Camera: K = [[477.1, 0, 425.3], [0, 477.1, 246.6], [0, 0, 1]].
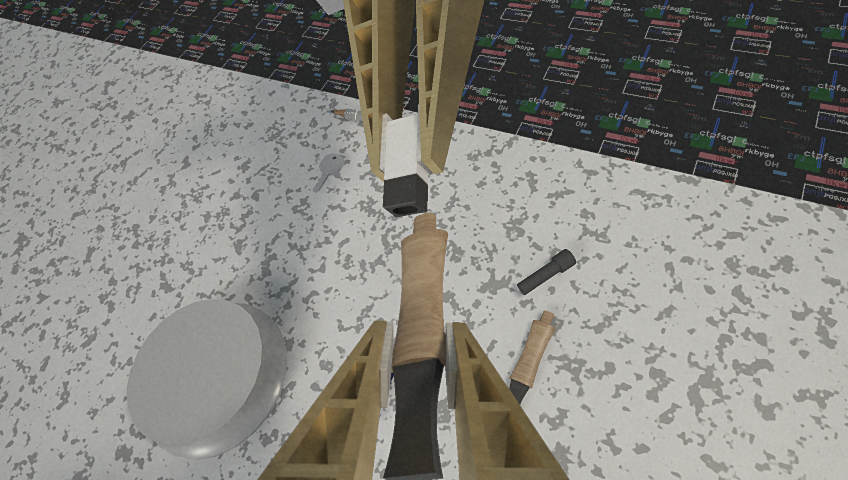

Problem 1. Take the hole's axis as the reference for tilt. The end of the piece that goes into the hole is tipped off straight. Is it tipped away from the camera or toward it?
away

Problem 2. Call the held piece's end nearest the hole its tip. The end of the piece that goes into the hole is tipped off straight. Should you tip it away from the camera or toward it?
toward

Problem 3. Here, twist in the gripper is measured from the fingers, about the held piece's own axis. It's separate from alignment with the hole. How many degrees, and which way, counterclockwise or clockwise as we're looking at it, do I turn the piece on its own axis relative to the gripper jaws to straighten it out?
27 degrees clockwise

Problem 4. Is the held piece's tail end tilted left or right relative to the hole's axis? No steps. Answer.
Left

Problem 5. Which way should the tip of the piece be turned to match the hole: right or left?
Left

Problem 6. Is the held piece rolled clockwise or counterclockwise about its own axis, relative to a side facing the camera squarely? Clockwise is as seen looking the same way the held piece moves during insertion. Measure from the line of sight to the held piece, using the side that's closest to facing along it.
Counterclockwise

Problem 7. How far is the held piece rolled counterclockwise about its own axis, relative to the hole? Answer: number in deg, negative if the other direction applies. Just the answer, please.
1
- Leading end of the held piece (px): (425, 218)
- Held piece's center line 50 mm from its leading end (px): (418, 353)
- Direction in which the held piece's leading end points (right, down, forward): [0.03, -0.75, 0.66]
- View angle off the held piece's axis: 46 degrees
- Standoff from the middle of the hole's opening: 3 mm
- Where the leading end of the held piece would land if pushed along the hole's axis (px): (425, 210)
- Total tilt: 21 degrees
